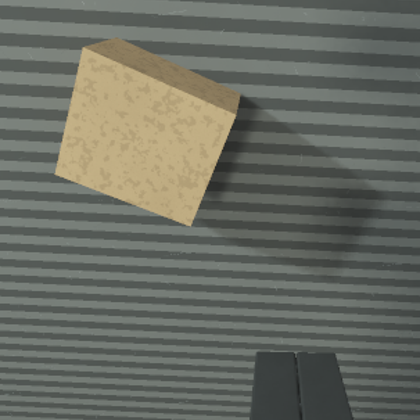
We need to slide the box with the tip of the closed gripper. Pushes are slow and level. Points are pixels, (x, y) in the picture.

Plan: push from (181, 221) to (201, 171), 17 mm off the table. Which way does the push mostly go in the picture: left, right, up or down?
up

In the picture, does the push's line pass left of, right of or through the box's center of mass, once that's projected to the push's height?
Right of it

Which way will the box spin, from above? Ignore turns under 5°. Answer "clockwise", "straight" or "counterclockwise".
counterclockwise
